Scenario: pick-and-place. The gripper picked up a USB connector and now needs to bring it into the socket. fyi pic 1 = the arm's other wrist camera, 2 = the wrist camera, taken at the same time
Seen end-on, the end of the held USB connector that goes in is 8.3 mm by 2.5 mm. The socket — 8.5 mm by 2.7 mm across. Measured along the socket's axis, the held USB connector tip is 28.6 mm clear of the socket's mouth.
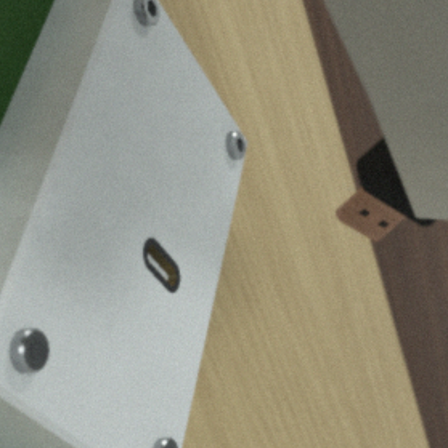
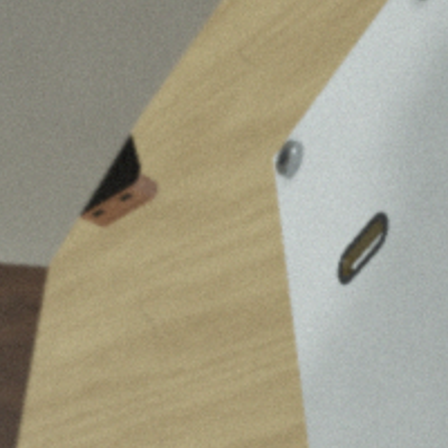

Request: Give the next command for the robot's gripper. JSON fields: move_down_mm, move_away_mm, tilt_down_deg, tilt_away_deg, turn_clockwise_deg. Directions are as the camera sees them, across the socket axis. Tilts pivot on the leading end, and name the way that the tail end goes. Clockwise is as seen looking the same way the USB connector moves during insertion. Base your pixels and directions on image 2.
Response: {"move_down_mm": -2.3, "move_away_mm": 2.3, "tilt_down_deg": 7, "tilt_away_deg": 33, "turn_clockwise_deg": -3}
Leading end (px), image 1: [356, 226]
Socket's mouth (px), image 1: [162, 265]
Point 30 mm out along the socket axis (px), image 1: [363, 244]
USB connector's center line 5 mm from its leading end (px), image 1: [381, 205]
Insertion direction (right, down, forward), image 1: [-0.98, 0.11, 0.19]
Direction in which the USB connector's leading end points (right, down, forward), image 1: [-0.72, 0.60, 0.33]
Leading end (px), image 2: [127, 204]
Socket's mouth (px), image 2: [362, 248]
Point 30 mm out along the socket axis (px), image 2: [115, 178]
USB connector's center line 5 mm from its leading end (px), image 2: [99, 190]
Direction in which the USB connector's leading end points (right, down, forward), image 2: [0.64, 0.27, 0.72]
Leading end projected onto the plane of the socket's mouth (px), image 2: [366, 271]
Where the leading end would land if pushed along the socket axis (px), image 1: [167, 247]
